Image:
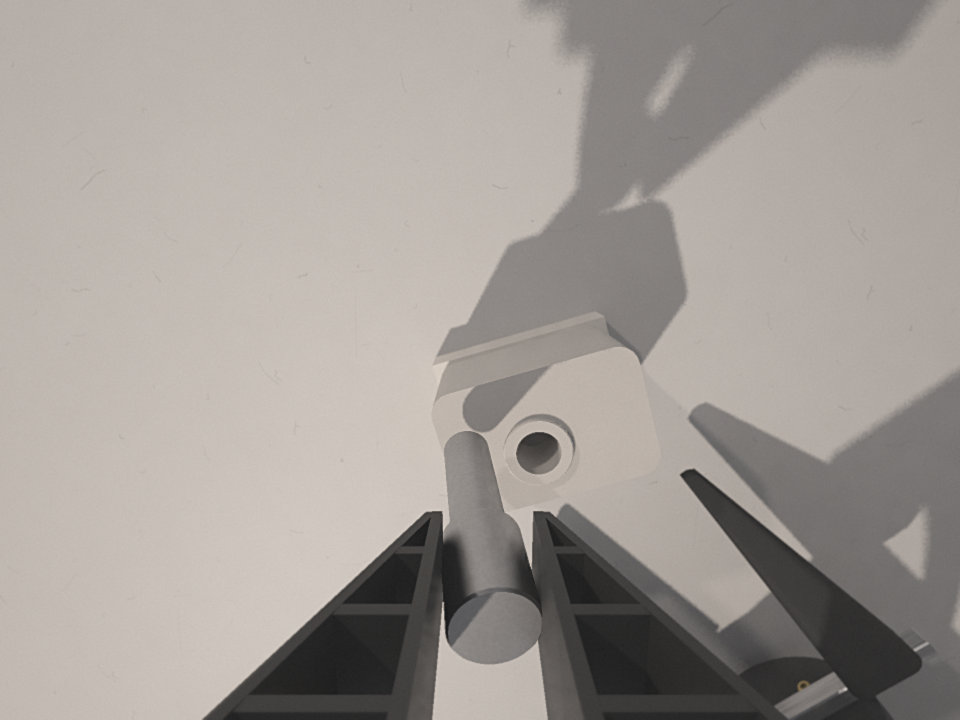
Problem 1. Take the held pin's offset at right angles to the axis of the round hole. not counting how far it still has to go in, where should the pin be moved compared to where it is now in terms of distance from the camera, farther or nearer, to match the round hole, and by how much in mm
farther, 6.6 mm

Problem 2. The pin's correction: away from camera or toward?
Away from the camera.

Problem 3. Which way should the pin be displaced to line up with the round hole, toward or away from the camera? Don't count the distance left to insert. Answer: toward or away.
away

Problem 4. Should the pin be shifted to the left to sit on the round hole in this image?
No

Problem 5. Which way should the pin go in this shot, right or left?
It should go right.

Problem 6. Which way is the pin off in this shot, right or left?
It's off to the left.

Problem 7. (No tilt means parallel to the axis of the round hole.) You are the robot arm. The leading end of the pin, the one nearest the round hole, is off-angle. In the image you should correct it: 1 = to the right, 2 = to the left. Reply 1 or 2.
1

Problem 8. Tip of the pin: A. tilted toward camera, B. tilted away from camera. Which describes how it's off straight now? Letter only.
A
